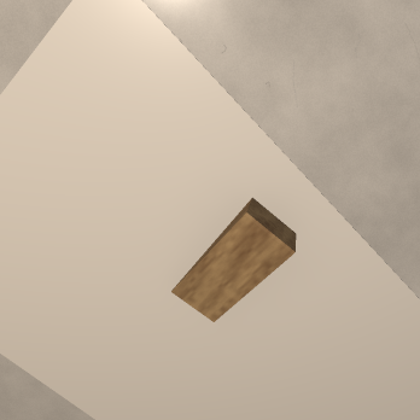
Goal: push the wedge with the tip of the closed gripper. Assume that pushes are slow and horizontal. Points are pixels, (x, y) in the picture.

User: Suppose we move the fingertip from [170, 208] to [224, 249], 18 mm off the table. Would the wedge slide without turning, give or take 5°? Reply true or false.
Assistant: true
